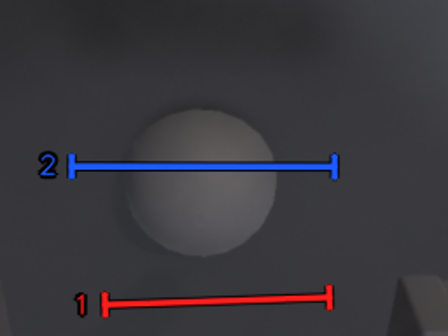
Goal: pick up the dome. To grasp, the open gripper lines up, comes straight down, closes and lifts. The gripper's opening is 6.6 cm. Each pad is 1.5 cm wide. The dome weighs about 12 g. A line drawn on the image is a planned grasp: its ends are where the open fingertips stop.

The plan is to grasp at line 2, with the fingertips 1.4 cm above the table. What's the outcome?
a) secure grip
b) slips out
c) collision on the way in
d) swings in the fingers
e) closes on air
b
